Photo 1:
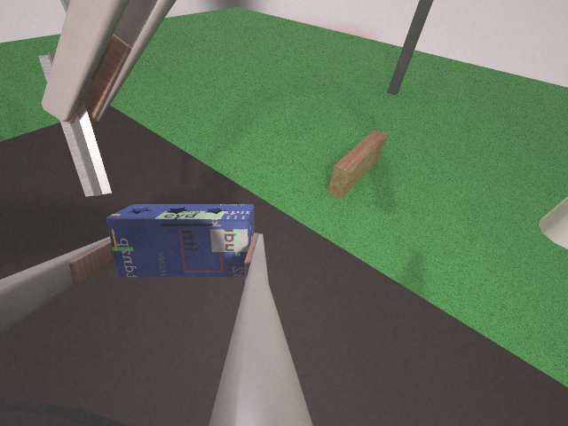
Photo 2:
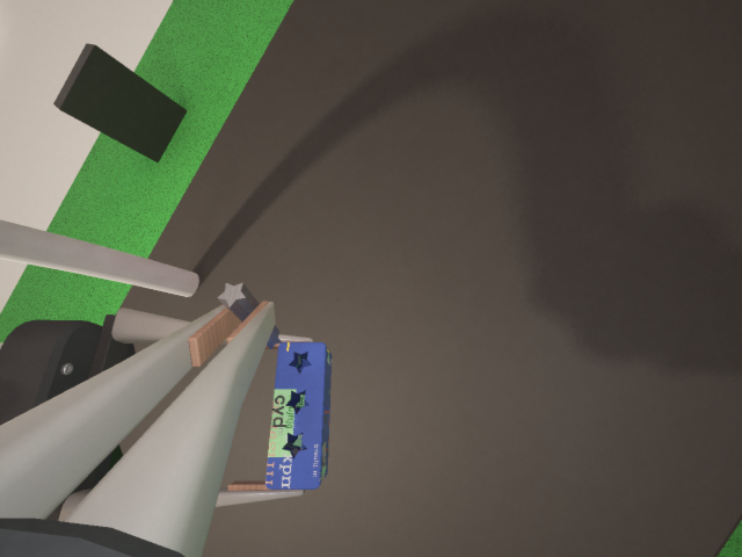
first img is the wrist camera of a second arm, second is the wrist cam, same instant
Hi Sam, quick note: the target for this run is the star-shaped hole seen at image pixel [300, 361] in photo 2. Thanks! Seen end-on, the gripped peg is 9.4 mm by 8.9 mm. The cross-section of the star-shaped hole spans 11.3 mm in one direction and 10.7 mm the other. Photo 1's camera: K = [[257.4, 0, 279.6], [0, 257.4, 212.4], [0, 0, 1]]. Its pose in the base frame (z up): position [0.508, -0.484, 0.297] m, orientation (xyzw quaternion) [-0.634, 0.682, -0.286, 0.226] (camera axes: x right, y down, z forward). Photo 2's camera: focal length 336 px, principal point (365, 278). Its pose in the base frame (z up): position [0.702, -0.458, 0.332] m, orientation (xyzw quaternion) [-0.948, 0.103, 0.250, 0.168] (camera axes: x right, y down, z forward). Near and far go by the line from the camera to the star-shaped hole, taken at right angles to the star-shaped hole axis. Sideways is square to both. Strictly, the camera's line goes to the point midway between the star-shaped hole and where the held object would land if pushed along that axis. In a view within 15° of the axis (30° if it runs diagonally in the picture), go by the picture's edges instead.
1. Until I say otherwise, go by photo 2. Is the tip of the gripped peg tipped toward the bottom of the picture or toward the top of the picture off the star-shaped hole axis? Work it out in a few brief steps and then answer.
Tip at (272, 339)
30 mm back along its center line: (251, 315)
If it were straight, that would be at (250, 323)
The difference has a component of 7.7 px toward the top of the picture
At about 2.62 px/mm, that's 7.7 / 2.62 = 2.9 mm
Its tail end leans asin(2.9 / 30) = 6° that way, so its tip points toward the bottom of the picture
So: Down
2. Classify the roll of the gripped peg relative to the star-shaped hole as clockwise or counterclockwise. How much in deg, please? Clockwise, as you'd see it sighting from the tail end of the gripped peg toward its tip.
0 deg
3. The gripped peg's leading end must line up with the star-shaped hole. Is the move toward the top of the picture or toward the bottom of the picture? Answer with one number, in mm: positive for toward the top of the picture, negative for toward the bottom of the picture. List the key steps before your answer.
Tip at (272, 339), star-shaped hole at (300, 361)
Gap along the axis ≈ 10.5 mm
Pushed straight in, it lands at (278, 343)
Its miss has a component of 17.7 px toward the top of the picture
Scale that way ≈ 2.11 px/mm
Offset = 17.7 / 2.11 = 8.4 mm
So: -8.4
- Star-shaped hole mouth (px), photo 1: (139, 210)
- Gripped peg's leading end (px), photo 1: (100, 194)
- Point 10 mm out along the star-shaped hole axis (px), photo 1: (135, 189)
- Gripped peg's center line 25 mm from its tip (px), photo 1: (79, 130)
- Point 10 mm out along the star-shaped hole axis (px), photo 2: (296, 358)
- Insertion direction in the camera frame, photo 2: [0.01, 0.37, 0.93]
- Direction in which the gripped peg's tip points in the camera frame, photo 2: [0.02, 0.46, 0.89]
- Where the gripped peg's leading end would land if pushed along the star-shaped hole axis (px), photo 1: (105, 218)
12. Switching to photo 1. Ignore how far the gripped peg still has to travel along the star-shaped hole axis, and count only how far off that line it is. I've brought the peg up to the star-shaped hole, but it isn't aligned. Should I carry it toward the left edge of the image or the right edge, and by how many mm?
The right edge, 13.2 mm
